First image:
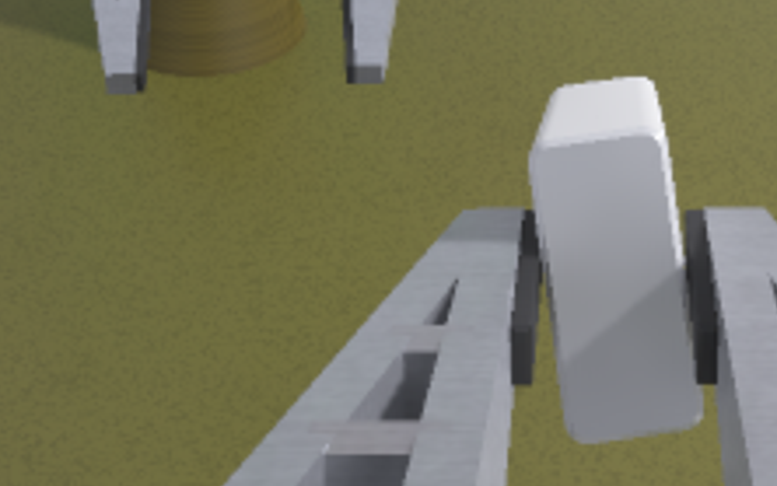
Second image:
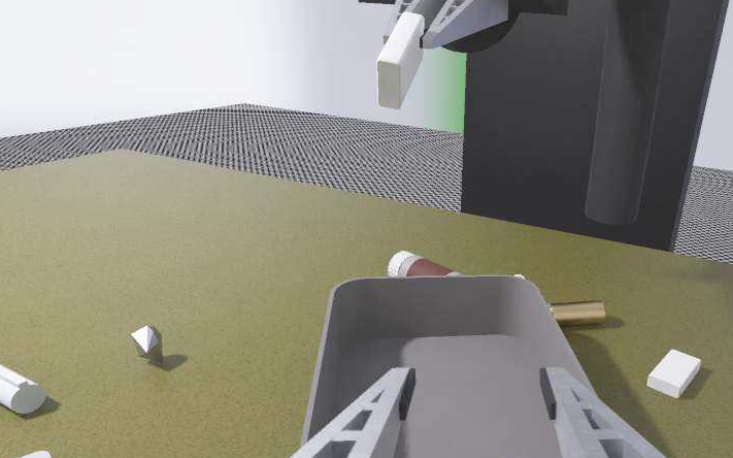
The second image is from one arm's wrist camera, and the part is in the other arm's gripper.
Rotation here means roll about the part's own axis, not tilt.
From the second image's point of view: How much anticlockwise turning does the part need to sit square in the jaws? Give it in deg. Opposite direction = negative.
8

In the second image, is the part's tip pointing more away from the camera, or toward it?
toward
